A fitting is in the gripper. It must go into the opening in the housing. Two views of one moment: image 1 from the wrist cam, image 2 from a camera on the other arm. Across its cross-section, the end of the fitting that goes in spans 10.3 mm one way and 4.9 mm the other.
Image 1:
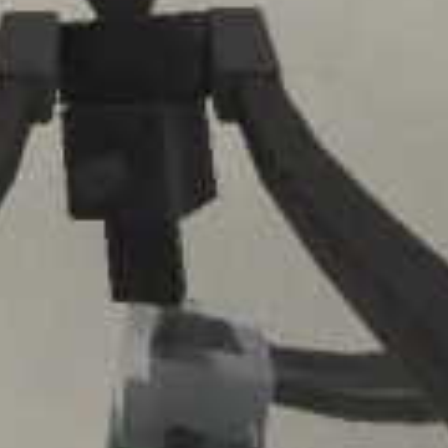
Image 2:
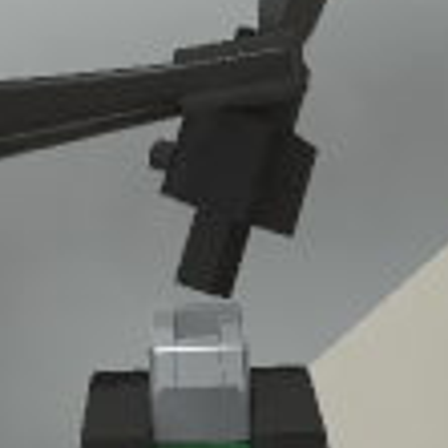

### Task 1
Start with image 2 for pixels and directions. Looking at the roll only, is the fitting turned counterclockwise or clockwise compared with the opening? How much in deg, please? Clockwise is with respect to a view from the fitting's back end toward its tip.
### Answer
clockwise, 28°
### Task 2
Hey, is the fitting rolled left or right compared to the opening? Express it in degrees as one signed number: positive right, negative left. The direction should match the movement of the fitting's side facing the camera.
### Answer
-28
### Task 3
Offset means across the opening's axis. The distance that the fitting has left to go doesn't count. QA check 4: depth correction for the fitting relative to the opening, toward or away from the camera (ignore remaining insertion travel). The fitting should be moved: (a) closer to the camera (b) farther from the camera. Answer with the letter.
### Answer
a
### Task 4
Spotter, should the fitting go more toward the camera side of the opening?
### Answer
Yes
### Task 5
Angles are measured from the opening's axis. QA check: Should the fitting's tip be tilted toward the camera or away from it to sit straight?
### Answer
The tip should be tilted 14° away from the camera.
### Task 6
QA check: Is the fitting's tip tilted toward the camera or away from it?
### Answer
The tip is tilted 14° toward the camera.
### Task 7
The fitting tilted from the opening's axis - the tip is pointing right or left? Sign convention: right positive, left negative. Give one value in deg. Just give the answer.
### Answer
-20
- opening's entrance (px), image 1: (197, 330)
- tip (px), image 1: (153, 298)
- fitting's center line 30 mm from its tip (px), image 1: (128, 57)
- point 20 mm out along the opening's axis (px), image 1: (218, 182)
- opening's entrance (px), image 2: (196, 323)
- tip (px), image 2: (204, 291)
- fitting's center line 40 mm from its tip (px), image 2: (284, 24)
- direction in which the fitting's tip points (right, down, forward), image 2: [-0.30, 0.94, -0.15]
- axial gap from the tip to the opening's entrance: 2.4 mm
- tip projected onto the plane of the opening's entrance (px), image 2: (205, 308)
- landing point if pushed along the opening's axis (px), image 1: (151, 316)
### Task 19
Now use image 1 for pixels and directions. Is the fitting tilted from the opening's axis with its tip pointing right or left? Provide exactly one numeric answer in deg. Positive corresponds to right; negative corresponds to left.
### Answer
16
